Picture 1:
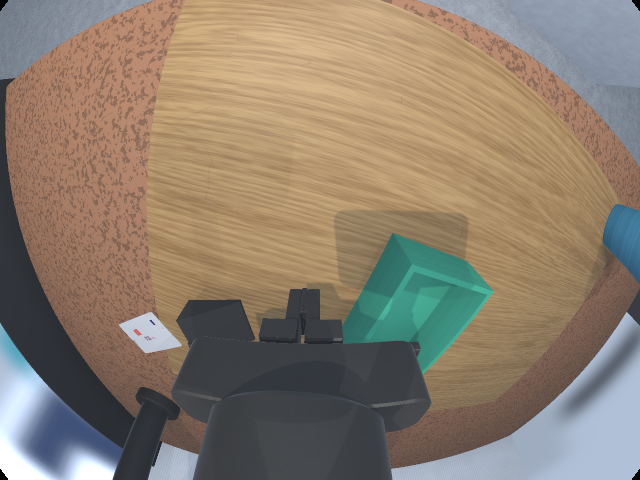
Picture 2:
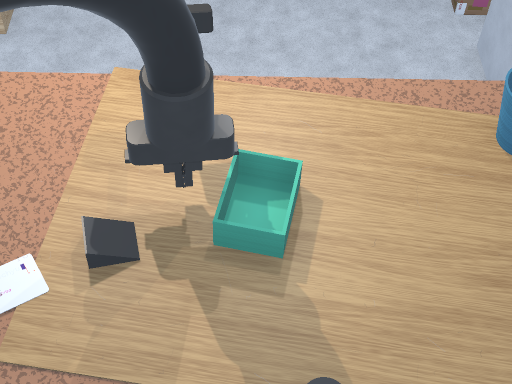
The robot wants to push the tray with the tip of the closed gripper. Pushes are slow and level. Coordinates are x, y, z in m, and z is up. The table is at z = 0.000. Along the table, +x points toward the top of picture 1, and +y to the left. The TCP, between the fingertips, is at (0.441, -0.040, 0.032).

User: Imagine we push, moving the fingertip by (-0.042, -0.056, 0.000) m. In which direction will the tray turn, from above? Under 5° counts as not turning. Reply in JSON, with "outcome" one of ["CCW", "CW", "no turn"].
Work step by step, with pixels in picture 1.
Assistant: The push goes from (305, 299) to (381, 339).
In picture 1, it goes mostly right.
The center of mass is at (407, 312). Projected to the push's height, it's at (413, 326).
The push's line passes below the center of mass.
Pushing right, below the center of mass, turns it counterclockwise.
Answer: {"outcome": "CCW"}

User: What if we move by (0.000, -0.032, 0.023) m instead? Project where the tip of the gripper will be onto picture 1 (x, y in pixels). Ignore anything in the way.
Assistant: (359, 325)

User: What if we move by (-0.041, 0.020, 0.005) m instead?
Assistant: (279, 344)

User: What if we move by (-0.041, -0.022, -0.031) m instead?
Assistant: (335, 313)

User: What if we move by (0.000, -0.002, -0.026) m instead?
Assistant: (310, 277)
